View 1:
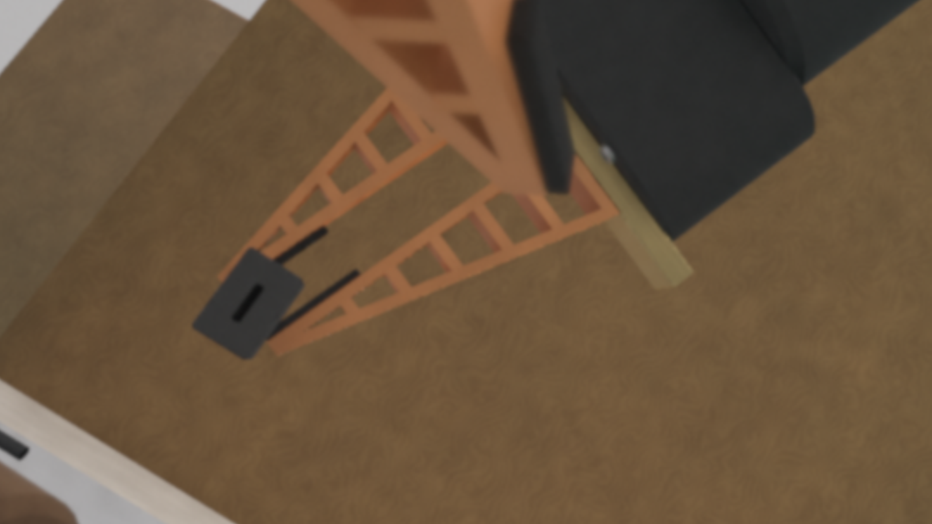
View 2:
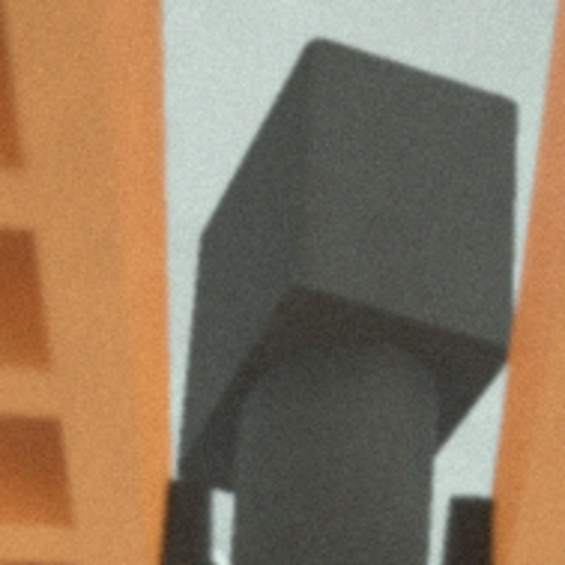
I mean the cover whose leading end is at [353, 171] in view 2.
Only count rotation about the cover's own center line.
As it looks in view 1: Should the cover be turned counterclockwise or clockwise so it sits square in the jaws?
Clockwise
